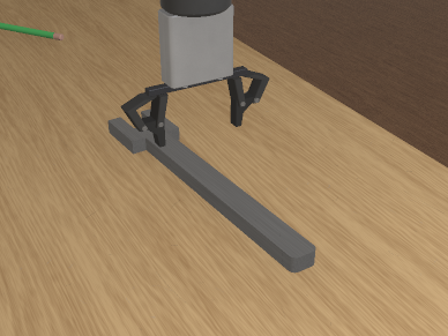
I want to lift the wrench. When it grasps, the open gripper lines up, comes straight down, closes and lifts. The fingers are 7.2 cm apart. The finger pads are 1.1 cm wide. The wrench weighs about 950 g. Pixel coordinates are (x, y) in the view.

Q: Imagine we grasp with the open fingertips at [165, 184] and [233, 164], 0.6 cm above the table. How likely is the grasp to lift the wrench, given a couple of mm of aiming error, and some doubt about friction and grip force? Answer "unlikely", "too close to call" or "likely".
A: likely
